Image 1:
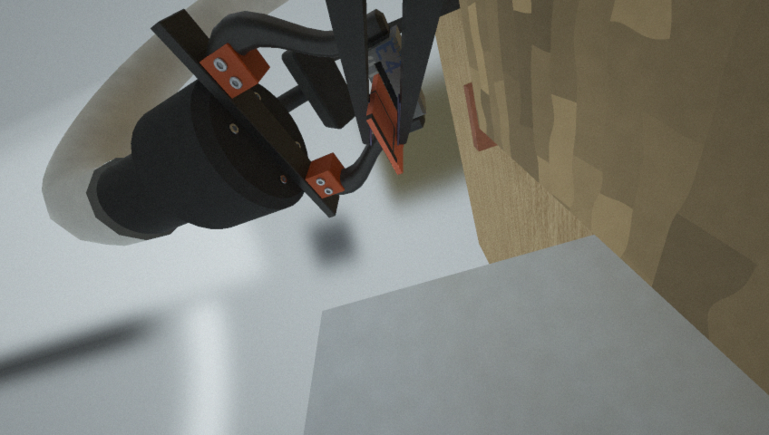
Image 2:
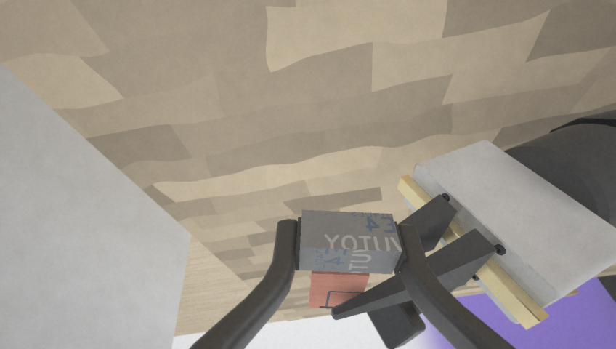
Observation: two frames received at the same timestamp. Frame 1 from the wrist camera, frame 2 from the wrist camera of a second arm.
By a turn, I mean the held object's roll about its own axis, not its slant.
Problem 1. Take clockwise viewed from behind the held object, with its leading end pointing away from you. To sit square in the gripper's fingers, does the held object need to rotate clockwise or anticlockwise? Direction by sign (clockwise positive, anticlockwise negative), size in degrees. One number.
26
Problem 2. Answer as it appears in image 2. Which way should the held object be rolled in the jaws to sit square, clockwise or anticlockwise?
Anticlockwise
